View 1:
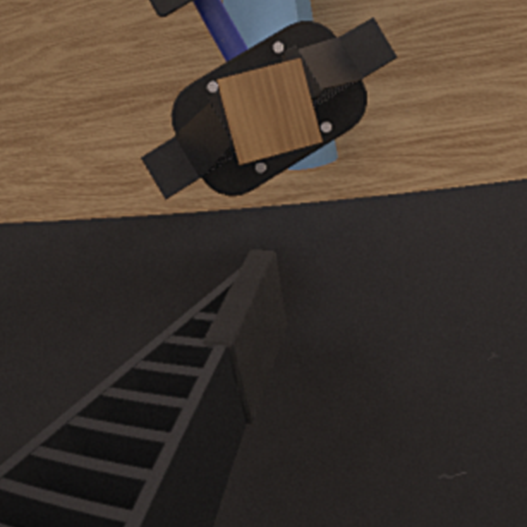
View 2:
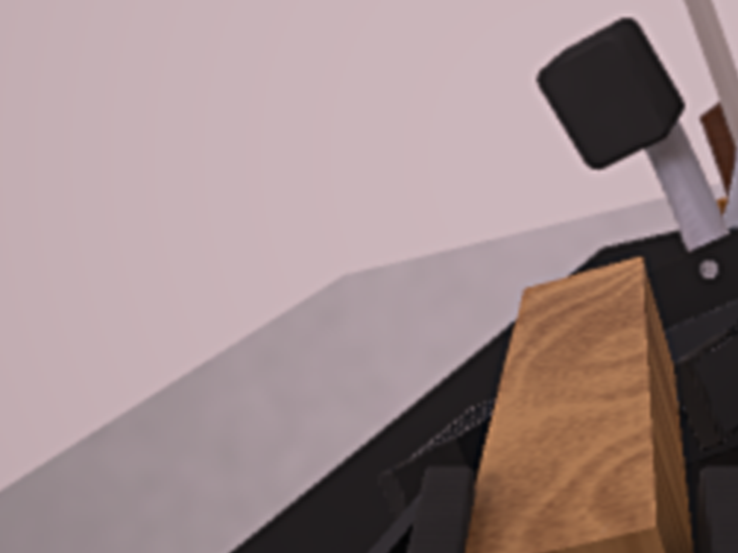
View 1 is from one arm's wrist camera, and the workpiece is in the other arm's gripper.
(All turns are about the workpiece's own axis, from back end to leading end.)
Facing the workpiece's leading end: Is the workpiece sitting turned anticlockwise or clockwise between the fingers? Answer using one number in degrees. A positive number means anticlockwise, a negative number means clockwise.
-16

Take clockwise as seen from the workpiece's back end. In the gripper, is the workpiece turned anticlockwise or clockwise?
anticlockwise
